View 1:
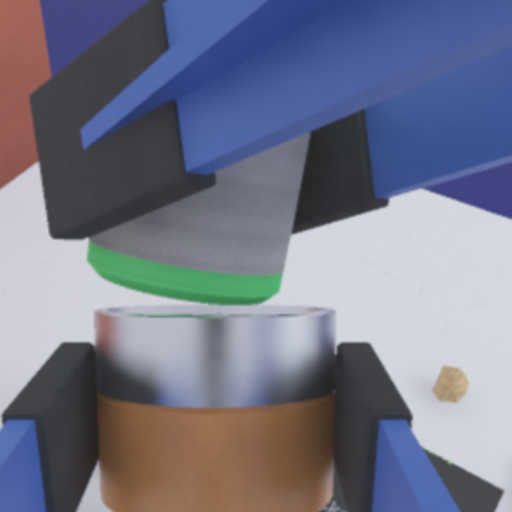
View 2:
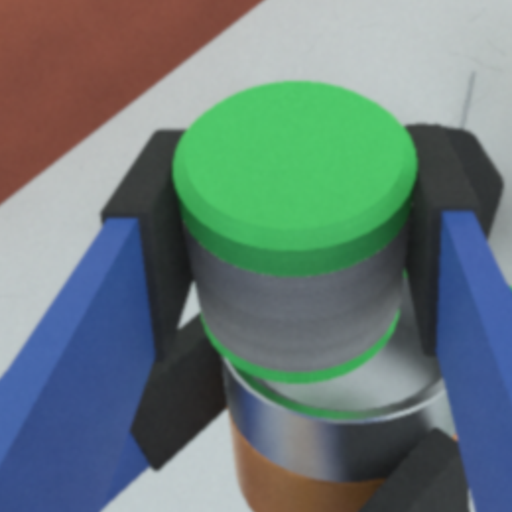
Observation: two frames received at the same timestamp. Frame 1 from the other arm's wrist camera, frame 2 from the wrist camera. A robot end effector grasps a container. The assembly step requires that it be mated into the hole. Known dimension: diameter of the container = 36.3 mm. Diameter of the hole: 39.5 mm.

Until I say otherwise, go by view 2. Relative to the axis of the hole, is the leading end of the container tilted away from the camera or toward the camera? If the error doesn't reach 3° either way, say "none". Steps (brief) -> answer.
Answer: Leading end at (300, 302)
30 mm back along its center line: (296, 187)
If it were straight, that would be at (295, 161)
The difference has a component of 22.3 px toward the camera
At about 3.25 px/mm, that's 22.3 / 3.25 = 6.9 mm
Its back end leans asin(6.9 / 30) = 13° that way, so its leading end points away from the camera
Final answer: Away
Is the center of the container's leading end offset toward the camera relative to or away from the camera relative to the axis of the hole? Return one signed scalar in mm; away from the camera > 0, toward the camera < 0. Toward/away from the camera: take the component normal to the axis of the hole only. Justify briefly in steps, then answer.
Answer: View 2: leading end at (300, 302), hole at (346, 321)
View 1: leading end at (183, 283), hole at (216, 308)
Let g be the gap along the axis, d the offset away from view 2's camera, and s the offset to the right in view 2
s ≈ -8.5 mm
In view 2 it looks 3.4 mm out along the axis: 0.74 g + 0.67 d + 0.03 s = 3.4
In view 1 it looks 4.7 mm out along the axis: 1.0 g + 0.03 d + 0.03 s = 4.7
Solving: g = 5.0 mm, d = 0.0 mm
Final answer: 0.0
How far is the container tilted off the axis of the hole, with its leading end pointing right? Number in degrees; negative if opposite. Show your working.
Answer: Leading end at (300, 302)
30 mm back along its center line: (296, 187)
If it were straight, that would be at (295, 161)
The difference has a component of 1.7 px right
At about 6.27 px/mm, that's 1.7 / 6.27 = 0.3 mm
Its back end leans asin(0.3 / 30) = 1° that way, so its leading end points left
Final answer: -1
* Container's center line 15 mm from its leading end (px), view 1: (195, 202)
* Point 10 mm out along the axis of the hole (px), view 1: (215, 257)
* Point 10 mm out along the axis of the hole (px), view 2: (346, 279)
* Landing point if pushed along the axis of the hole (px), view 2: (301, 322)
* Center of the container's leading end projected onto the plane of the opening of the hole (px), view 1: (184, 310)
